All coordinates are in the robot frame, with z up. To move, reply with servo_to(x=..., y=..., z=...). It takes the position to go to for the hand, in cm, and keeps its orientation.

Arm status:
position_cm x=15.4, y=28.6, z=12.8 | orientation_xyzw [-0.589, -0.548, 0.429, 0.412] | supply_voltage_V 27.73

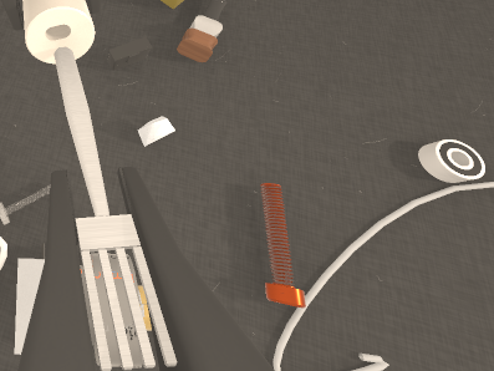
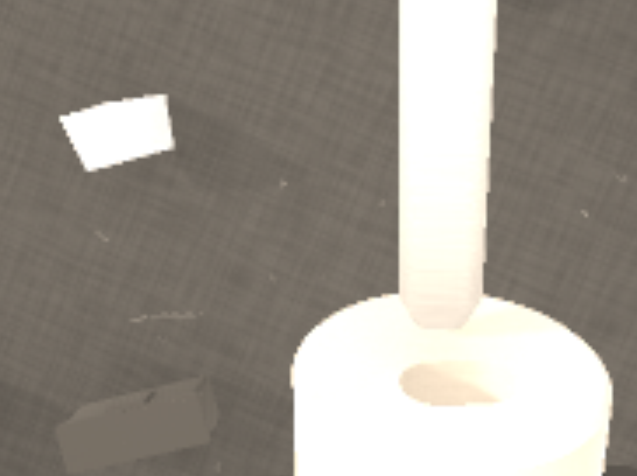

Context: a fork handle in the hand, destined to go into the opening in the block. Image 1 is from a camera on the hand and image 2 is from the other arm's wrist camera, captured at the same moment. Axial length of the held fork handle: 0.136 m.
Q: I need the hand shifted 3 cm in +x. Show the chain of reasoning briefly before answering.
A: Now at x=15.4, y=28.6, z=12.8
Move by x=3.0, y=0.0, z=0.0
x: 15.4 + 3.0 = 18.4
y: 28.6 + 0.0 = 28.6
z: 12.8 + 0.0 = 12.8
Answer: servo_to(x=18.4, y=28.6, z=12.8)
